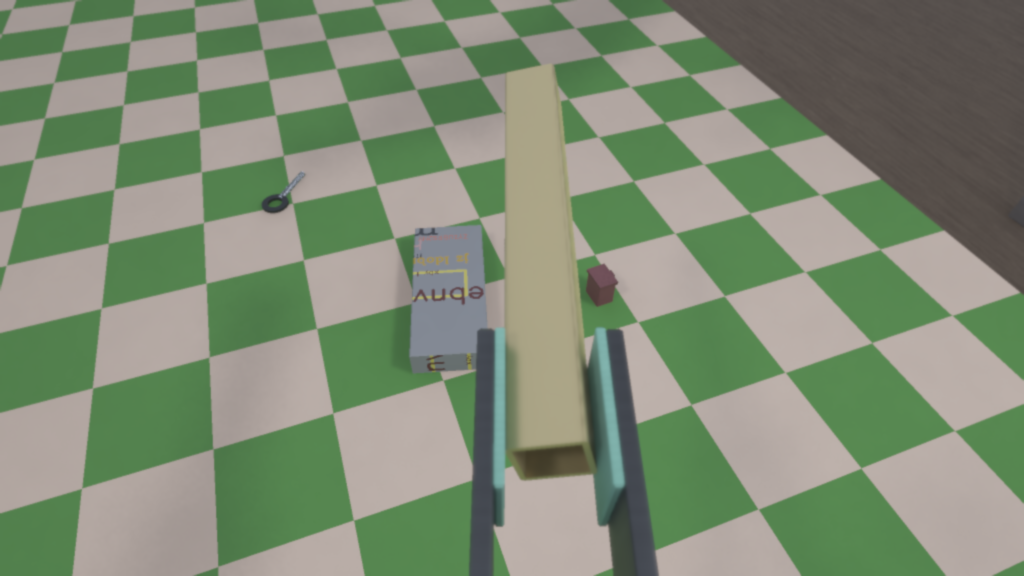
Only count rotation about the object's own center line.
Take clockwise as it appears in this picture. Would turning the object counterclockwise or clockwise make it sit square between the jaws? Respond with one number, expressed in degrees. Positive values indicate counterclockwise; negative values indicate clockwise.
-13
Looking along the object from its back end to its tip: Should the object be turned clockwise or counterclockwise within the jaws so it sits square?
clockwise
